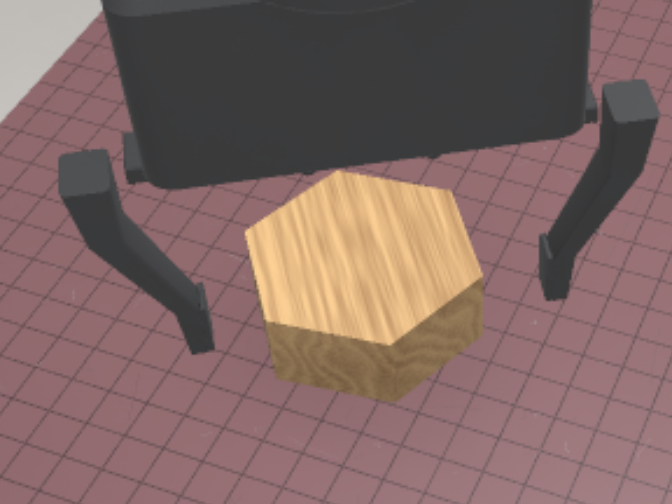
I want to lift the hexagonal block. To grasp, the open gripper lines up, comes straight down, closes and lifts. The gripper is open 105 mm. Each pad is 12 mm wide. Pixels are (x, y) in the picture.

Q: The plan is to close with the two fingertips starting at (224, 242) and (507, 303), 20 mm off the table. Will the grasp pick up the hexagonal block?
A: Yes.
